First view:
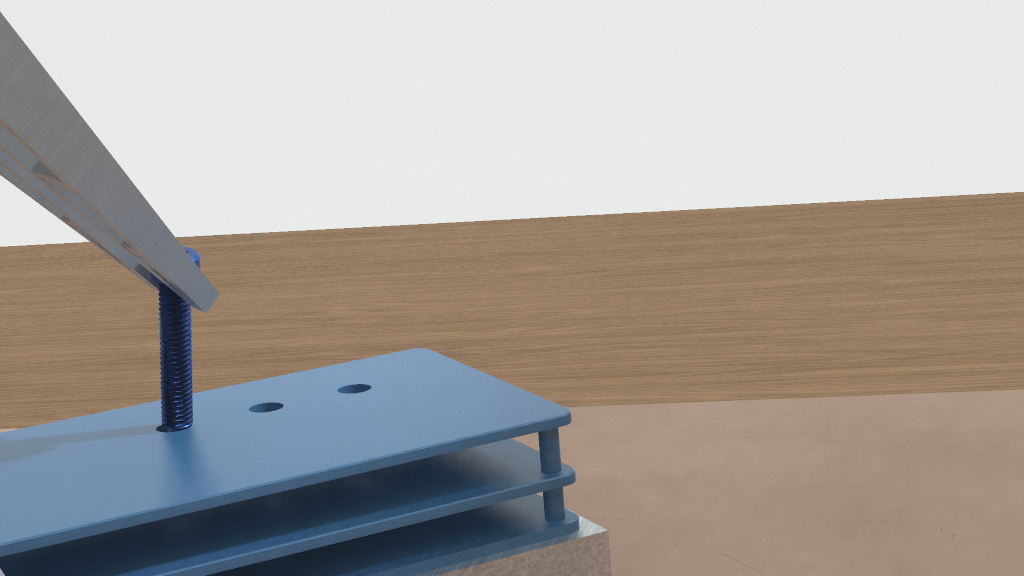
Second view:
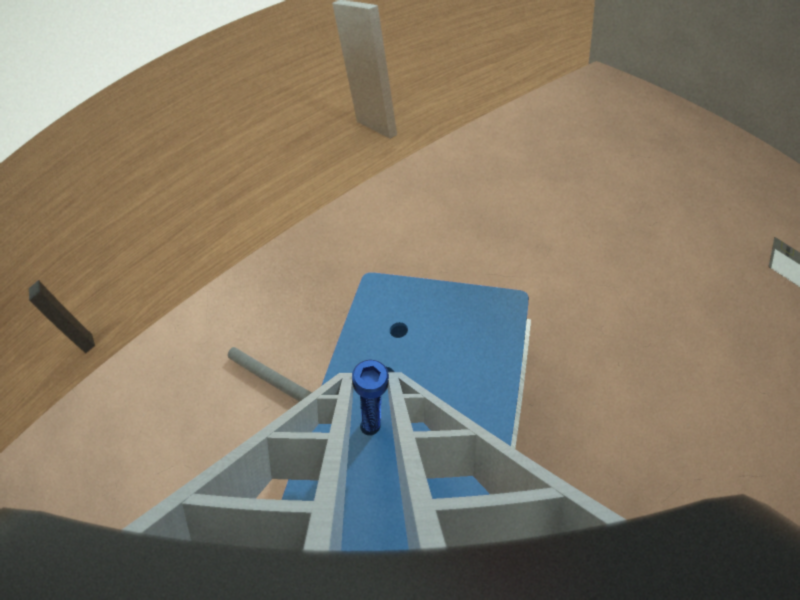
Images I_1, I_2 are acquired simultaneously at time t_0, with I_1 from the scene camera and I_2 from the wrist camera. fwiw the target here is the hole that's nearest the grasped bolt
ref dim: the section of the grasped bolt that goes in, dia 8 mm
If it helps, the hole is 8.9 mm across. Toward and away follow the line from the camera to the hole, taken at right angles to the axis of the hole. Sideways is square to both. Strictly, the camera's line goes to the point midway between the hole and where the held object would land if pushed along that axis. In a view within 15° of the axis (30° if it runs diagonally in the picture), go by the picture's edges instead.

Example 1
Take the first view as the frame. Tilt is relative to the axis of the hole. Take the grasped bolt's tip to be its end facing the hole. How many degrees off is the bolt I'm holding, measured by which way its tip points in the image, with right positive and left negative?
-5°
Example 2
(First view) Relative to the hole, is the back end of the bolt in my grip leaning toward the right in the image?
Yes
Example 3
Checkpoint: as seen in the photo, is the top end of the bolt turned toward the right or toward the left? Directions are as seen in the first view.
right
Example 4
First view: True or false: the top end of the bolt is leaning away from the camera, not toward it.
False
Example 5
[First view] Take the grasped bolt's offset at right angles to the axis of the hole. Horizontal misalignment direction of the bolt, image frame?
right
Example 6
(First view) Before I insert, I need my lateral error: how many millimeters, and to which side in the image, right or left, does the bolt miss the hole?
0.9 mm, right
